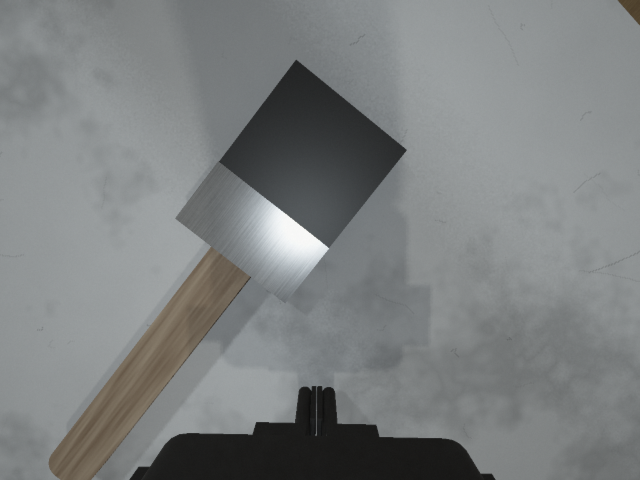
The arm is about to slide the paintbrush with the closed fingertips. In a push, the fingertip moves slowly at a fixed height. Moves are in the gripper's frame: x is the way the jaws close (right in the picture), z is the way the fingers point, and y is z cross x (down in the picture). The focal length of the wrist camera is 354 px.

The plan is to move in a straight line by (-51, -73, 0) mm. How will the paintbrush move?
It slides, and turns clockwise by about 30° (seen from above).
